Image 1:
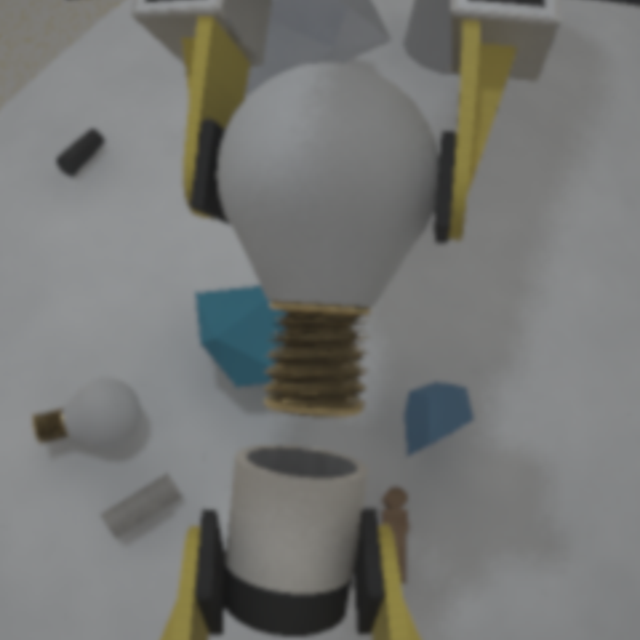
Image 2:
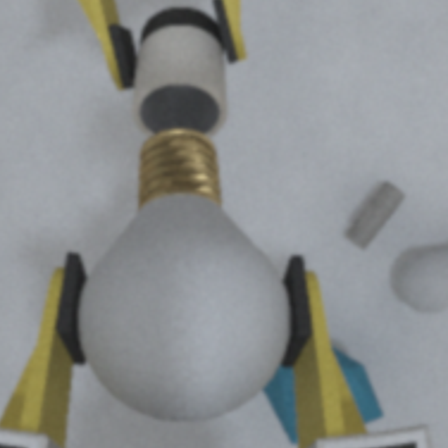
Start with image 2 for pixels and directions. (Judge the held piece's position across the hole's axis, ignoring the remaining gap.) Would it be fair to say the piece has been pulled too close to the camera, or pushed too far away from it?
pushed
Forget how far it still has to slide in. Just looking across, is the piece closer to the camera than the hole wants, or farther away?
farther away
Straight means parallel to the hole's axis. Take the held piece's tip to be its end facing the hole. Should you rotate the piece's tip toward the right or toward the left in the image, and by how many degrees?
Toward the right, 3°
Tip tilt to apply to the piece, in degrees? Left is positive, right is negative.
-3°
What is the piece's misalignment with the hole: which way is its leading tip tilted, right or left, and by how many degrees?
Left, 3 degrees
